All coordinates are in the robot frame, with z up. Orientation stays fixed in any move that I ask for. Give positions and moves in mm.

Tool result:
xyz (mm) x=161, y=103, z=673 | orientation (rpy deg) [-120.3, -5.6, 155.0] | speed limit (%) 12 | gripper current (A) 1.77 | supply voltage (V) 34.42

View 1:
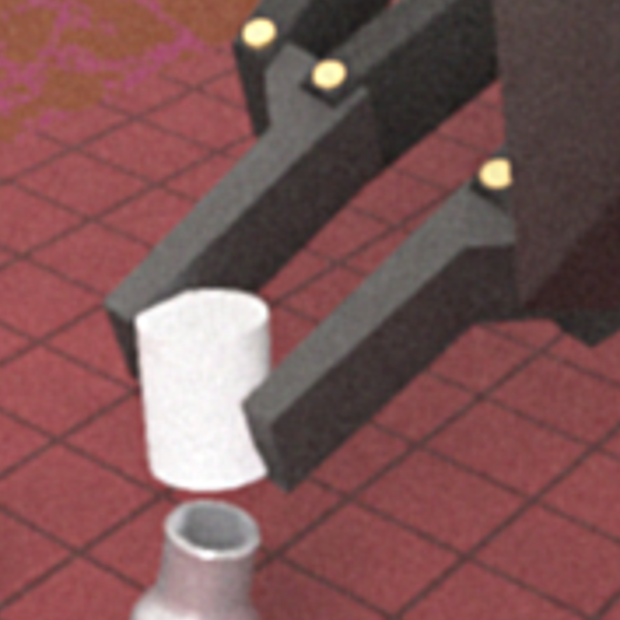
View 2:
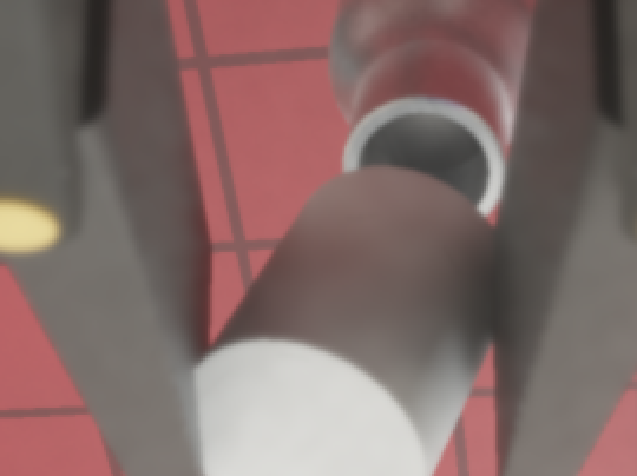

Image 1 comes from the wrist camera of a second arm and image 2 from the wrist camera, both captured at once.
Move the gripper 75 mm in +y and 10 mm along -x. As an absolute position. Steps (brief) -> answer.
Now at x=161, y=103, z=673
Move by x=-10, y=75, z=0
x: 161 - 10 = 151
y: 103 + 75 = 178
z: 673 + 0 = 673
Final answer: x=151, y=178, z=673
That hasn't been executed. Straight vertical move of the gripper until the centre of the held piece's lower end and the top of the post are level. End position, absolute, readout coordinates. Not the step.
x=161, y=103, z=660
